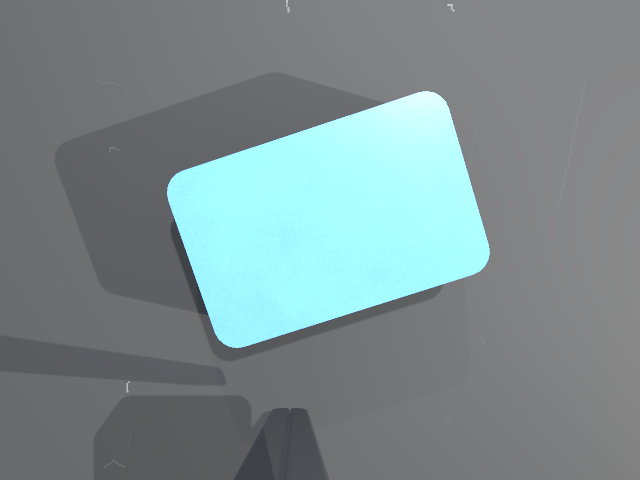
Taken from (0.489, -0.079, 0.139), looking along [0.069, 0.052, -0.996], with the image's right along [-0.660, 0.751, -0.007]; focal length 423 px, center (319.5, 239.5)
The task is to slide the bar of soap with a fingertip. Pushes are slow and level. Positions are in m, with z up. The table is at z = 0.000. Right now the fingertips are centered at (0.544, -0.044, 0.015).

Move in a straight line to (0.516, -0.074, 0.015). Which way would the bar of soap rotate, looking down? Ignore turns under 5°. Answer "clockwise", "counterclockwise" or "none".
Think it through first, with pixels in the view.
The push goes from (290, 414) to (277, 283).
In the view, it goes mostly up.
The center of mass is at (328, 221).
The push's line passes left of the center of mass.
Pushing up, left of the center of mass, turns it clockwise.
Answer: clockwise

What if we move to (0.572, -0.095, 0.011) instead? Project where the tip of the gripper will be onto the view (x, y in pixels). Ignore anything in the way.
(111, 369)

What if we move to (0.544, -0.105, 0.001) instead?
(155, 276)

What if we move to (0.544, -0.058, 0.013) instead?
(256, 382)
